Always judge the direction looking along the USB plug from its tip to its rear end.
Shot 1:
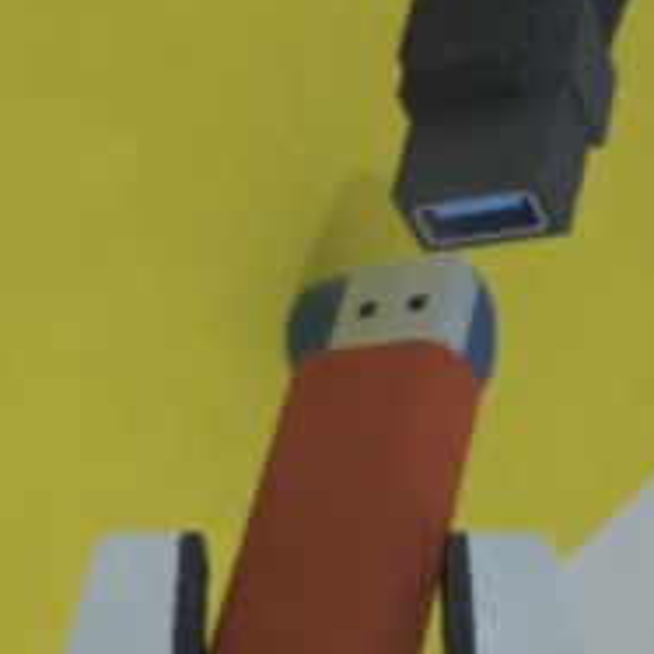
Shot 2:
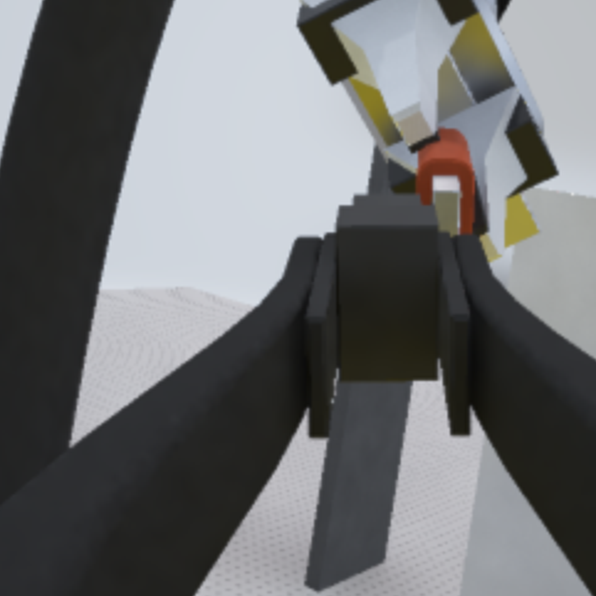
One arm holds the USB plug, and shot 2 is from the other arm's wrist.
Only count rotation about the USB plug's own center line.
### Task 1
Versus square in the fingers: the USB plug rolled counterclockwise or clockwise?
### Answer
Clockwise
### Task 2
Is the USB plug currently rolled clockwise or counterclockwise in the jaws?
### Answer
Clockwise
